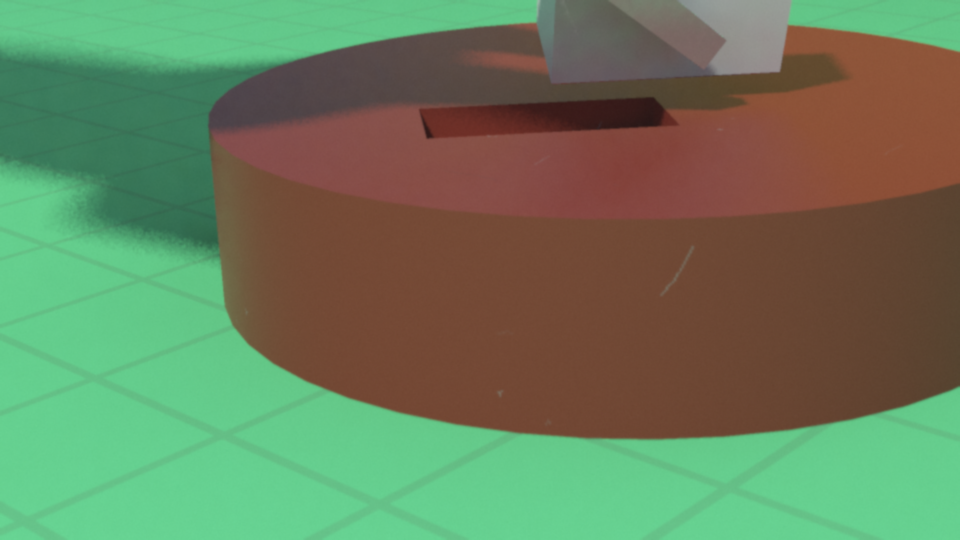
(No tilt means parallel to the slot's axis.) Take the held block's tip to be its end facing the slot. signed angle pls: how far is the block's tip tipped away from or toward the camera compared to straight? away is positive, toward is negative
+22°
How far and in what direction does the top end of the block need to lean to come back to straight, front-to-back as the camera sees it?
22° away from the camera
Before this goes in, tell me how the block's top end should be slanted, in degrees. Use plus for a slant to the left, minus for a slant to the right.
+4°
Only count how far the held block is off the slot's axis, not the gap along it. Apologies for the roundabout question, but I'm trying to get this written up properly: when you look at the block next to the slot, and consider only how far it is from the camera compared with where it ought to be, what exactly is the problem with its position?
It's too far from the camera
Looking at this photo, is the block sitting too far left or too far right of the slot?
It's sitting too far right.
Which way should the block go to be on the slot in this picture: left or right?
left
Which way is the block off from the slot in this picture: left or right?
right
